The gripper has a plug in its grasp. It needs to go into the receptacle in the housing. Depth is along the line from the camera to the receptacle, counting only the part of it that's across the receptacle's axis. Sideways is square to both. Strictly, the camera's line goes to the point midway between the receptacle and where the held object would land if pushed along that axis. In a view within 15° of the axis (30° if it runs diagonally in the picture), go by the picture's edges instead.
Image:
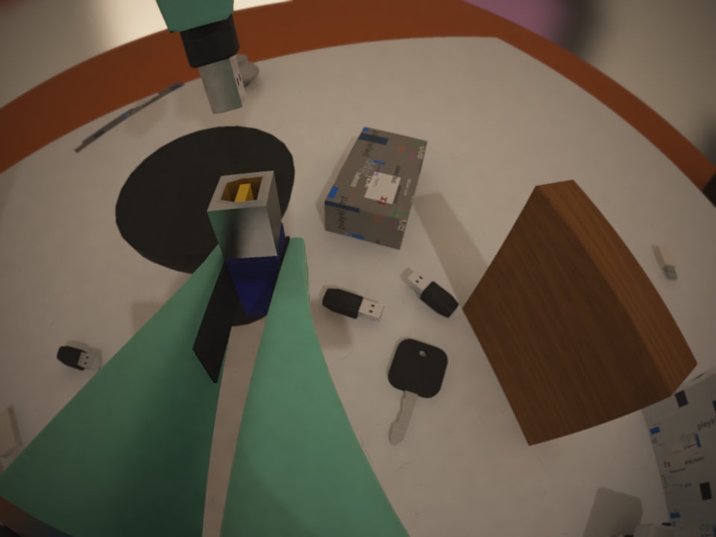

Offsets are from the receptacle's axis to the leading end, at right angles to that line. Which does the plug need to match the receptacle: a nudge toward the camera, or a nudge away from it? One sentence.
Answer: It needs a nudge toward the camera.
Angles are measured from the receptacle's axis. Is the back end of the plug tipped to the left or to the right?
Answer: left
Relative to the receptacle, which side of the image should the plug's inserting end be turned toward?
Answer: Left
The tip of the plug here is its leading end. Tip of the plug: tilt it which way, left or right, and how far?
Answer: 6° to the left
